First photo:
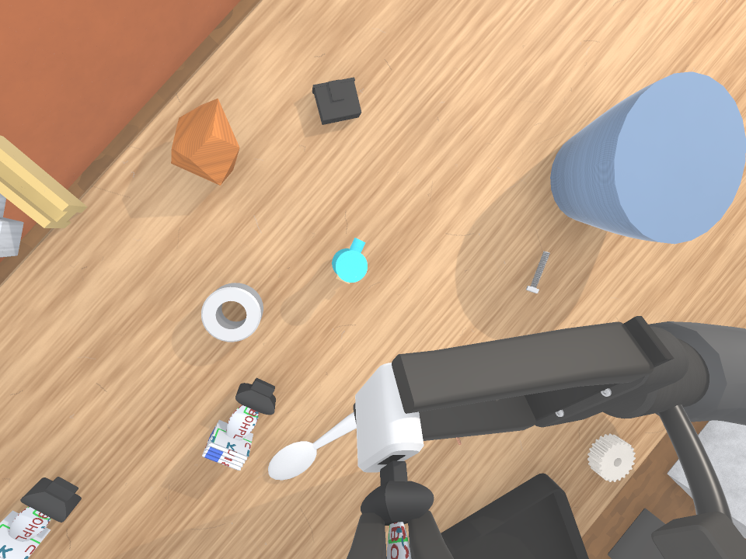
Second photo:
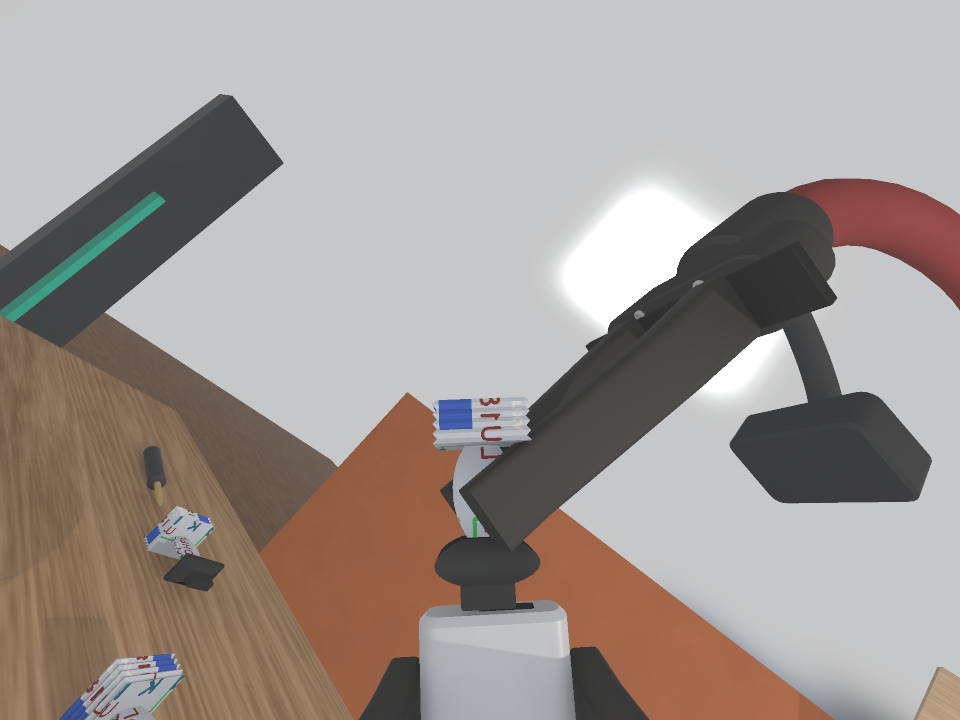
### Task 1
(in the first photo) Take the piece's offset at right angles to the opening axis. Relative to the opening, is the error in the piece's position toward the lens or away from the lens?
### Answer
Away from the lens
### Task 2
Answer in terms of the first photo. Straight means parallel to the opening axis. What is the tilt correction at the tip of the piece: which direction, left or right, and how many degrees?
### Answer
Left, 2°
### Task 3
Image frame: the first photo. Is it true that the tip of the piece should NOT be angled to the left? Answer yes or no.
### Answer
no
